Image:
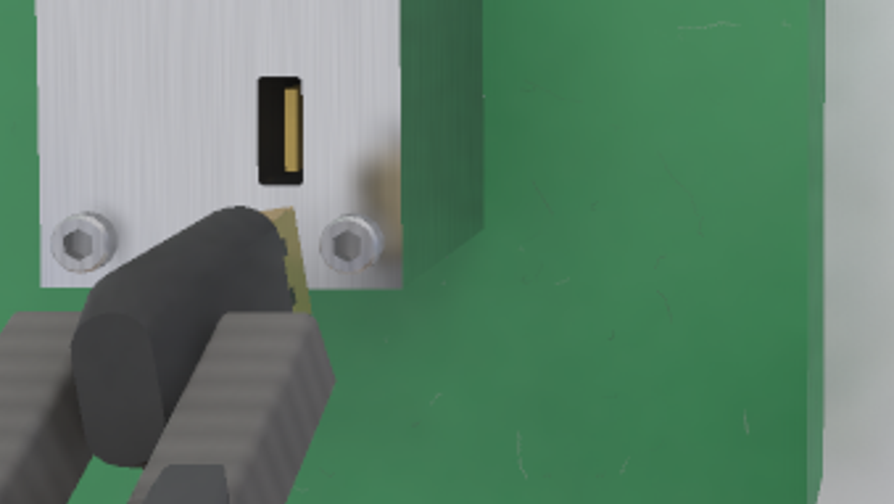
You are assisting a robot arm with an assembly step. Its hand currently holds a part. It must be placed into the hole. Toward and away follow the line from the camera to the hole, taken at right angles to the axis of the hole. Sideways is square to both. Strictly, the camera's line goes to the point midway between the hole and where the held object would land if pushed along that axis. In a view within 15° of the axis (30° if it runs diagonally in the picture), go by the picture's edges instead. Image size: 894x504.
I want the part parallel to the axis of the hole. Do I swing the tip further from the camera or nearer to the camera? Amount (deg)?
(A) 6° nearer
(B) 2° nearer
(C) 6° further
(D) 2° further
A
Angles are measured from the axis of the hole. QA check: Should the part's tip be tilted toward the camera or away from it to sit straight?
The tip should be tilted 6° toward the camera.
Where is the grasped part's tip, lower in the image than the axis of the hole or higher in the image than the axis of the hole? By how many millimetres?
Lower, 13 mm
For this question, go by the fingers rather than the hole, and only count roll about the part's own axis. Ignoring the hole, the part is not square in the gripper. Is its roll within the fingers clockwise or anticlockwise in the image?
Anticlockwise
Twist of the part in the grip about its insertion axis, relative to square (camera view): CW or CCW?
CCW
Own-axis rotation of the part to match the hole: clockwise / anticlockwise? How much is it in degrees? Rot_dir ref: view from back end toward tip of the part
Clockwise, 9°
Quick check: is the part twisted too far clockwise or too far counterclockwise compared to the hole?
counterclockwise
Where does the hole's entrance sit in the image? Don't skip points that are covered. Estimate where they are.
(280,131)
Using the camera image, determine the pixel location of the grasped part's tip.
(282,263)
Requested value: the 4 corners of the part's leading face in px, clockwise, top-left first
(251,212), (294,205), (313,313), (269,321)
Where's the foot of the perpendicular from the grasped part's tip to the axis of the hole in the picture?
(226,150)
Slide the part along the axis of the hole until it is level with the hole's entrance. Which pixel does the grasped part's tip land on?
(331,235)
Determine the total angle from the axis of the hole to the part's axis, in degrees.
7°
